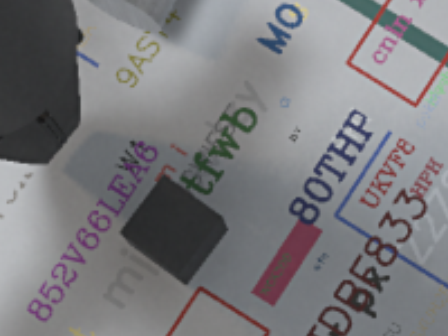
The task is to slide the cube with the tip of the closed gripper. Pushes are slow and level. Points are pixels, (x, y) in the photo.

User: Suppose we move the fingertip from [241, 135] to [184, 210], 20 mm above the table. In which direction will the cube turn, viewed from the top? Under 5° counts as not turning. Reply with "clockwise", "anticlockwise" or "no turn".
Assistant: no turn

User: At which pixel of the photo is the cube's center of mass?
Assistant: [175, 231]
